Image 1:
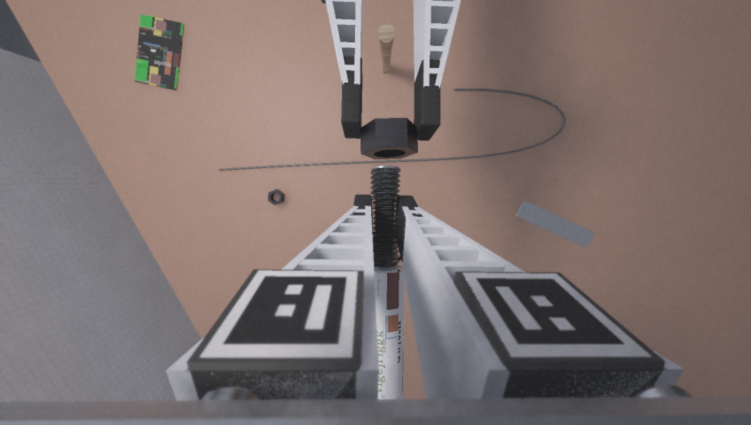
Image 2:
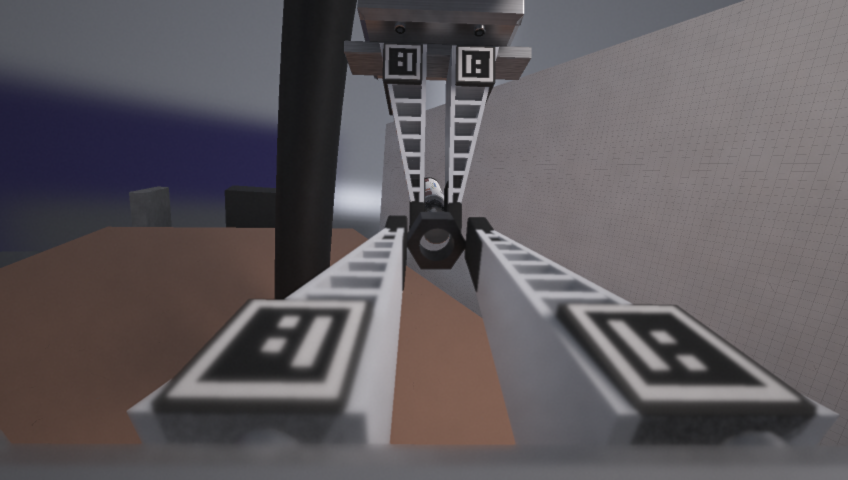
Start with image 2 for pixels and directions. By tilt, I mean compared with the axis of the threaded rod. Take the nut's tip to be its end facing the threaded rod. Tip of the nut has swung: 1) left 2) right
1
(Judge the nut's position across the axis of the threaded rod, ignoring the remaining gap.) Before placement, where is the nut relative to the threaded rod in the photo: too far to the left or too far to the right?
It's too far to the left.
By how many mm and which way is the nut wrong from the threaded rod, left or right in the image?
1.5 mm left
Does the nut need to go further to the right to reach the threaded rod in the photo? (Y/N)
Y
